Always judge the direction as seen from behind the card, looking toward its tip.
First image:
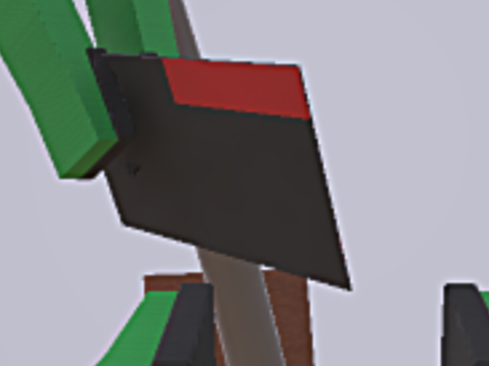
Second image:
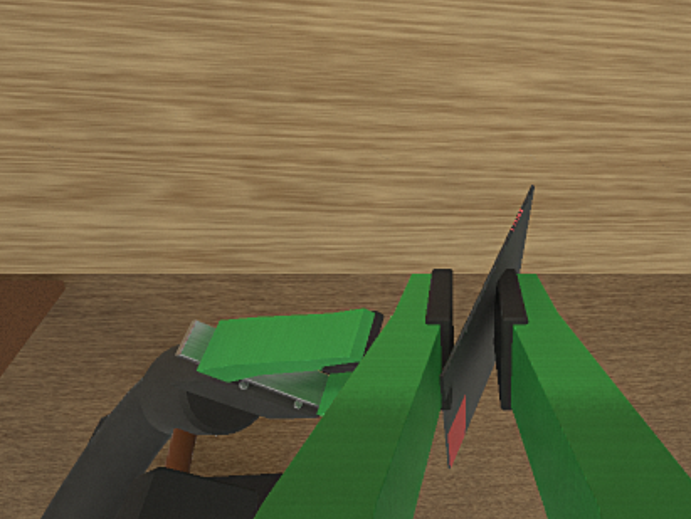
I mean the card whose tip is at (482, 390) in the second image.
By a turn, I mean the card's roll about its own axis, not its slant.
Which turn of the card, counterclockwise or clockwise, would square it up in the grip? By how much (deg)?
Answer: 24.7 degrees counterclockwise
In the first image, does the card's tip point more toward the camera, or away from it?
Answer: toward
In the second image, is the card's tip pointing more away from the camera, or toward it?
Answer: away
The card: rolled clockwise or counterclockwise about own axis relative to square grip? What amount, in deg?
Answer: 24.7 degrees clockwise
